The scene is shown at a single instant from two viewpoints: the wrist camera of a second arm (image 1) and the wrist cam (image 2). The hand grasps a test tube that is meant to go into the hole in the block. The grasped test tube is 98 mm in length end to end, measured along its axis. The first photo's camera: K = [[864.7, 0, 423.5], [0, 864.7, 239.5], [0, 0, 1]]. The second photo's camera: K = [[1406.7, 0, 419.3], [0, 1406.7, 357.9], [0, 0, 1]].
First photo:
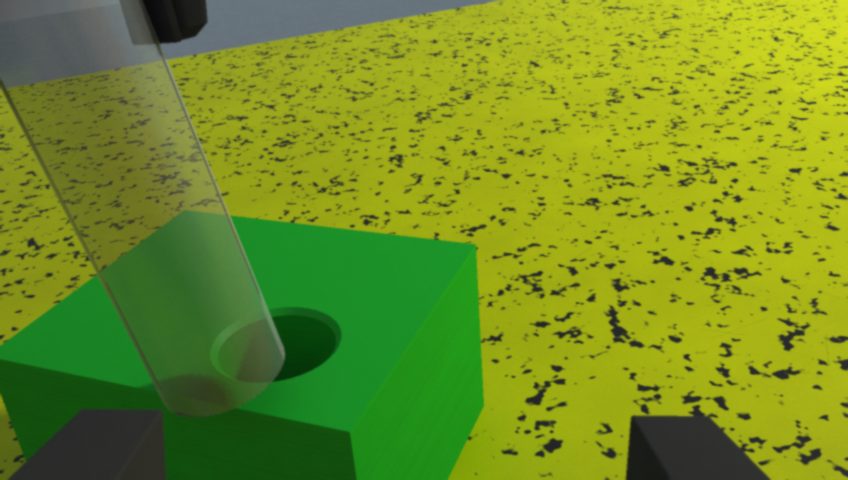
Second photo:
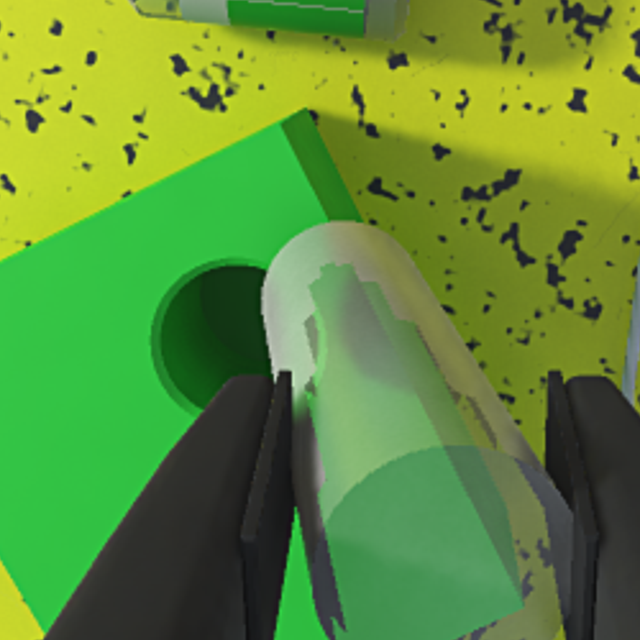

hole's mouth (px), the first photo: x=276, y=342
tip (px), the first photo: x=225, y=376
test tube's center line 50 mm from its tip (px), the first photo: x=122, y=153
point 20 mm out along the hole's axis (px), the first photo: x=261, y=263
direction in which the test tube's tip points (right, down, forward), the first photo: [0.23, 0.84, 0.50]
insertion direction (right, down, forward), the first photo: [0.07, 0.88, 0.47]
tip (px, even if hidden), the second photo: x=341, y=298
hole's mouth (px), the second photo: x=238, y=345
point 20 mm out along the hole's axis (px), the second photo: x=221, y=374
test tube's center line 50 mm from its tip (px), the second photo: x=382, y=401
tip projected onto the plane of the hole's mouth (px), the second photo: x=343, y=292
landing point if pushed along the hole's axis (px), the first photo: x=229, y=395
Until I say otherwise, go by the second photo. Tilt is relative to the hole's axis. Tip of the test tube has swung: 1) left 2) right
1
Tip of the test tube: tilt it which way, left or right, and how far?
9° to the right
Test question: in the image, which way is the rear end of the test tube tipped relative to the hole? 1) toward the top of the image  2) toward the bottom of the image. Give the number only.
2
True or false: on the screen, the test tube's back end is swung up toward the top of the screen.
False
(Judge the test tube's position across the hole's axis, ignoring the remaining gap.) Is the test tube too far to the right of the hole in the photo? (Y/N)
Y
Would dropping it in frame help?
Yes
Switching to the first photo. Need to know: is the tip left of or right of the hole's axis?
left
